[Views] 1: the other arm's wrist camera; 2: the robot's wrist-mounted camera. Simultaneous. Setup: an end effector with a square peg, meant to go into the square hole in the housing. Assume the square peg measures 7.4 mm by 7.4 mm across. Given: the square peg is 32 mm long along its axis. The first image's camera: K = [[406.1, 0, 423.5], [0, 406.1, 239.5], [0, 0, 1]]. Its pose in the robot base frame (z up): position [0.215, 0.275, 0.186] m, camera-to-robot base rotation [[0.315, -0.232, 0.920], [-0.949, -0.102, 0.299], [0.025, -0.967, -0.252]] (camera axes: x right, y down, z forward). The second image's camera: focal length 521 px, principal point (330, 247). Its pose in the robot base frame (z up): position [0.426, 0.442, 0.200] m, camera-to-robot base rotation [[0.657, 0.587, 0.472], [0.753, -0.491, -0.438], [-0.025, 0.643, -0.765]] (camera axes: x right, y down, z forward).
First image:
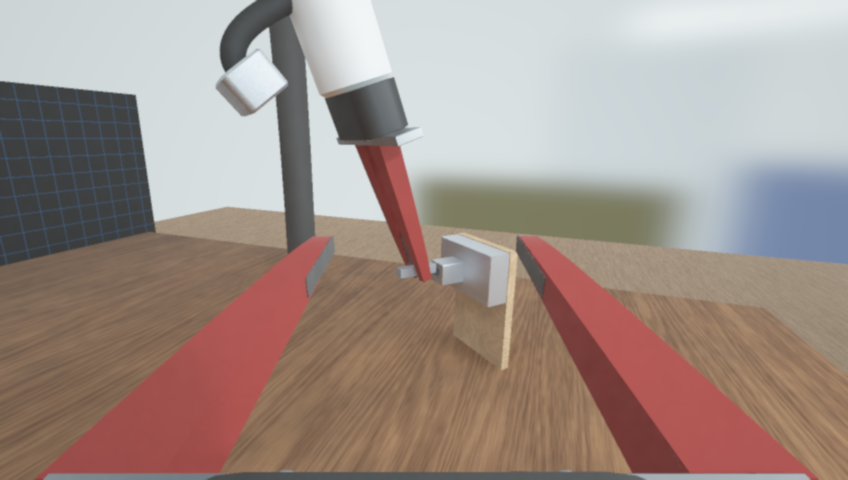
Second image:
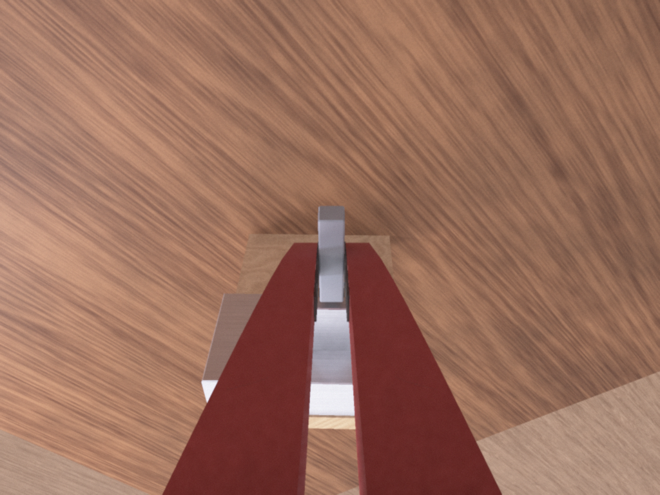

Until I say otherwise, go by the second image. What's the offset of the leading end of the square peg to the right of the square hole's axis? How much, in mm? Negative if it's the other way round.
0
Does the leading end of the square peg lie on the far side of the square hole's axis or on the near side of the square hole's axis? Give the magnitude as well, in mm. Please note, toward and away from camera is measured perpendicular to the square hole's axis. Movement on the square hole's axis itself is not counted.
Near side, 5 mm
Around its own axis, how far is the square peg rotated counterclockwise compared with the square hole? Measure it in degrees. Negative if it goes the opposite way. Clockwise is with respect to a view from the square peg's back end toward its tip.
1
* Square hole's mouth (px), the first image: (436, 272)
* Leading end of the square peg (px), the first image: (433, 267)
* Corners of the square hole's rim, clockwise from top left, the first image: (433, 266), (439, 269), (439, 279), (433, 275)
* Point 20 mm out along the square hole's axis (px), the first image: (415, 276)
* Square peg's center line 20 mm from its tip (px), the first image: (412, 270)
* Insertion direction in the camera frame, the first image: [0.86, -0.11, 0.50]
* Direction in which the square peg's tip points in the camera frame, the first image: [0.86, -0.11, 0.50]
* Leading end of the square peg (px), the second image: (331, 294)
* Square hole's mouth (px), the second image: (331, 289)
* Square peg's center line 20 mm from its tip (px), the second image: (331, 246)
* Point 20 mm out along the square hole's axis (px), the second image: (331, 242)
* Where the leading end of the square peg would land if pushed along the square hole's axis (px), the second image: (331, 300)
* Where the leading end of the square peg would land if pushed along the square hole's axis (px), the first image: (436, 266)
